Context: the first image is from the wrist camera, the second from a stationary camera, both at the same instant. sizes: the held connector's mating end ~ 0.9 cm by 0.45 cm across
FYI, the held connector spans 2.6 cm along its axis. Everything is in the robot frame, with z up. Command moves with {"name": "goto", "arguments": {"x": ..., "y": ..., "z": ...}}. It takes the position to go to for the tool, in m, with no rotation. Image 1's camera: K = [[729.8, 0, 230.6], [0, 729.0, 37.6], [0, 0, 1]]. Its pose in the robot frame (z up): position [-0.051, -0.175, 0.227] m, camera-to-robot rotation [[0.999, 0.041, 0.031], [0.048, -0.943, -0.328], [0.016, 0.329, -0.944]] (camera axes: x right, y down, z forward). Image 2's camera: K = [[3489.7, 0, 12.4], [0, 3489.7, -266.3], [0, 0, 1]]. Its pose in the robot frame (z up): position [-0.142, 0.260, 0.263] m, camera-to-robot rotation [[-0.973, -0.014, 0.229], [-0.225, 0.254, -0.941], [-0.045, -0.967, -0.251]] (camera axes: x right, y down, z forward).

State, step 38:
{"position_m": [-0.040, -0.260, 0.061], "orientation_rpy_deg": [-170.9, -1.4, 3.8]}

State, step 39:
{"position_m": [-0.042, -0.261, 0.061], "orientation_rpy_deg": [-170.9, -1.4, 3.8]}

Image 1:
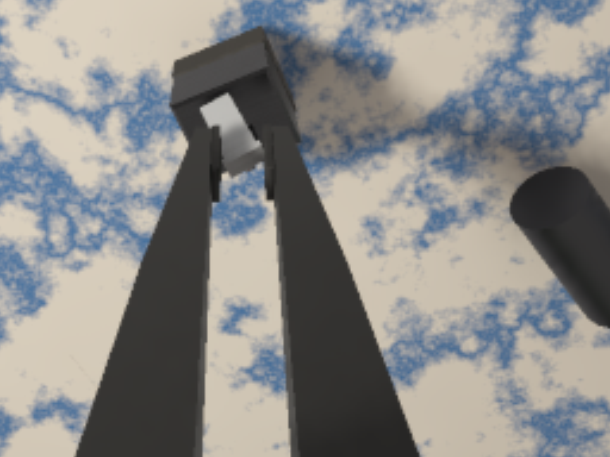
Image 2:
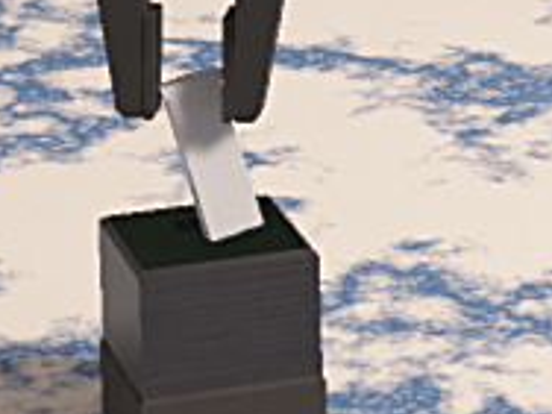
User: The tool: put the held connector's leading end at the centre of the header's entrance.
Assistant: {"name": "goto", "arguments": {"x": -0.035, "y": -0.273, "z": 0.057}}
